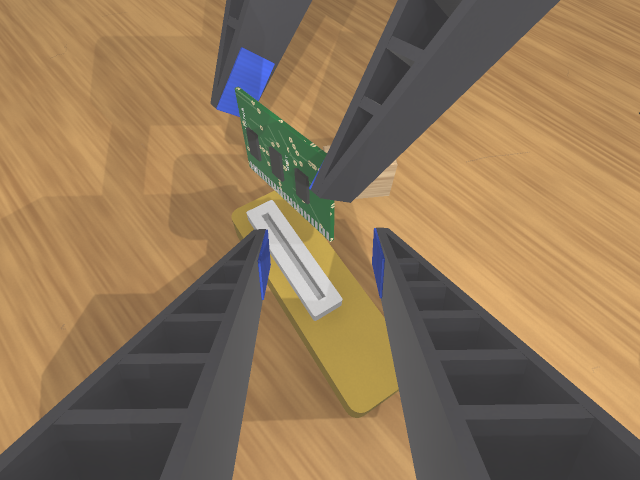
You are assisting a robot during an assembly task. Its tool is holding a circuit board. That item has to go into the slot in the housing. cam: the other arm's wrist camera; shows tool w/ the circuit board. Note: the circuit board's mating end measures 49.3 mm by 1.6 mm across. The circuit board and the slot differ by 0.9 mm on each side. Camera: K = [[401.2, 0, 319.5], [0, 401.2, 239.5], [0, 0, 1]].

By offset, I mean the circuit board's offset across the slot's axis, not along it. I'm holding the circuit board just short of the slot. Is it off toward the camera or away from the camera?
It's off toward the camera.

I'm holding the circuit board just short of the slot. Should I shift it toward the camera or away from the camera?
I should shift it away from the camera.

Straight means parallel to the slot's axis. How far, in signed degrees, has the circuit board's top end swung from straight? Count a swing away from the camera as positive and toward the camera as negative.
+9.8°

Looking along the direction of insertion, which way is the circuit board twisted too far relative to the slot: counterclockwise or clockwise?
counterclockwise

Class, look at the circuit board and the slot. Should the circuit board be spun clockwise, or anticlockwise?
clockwise
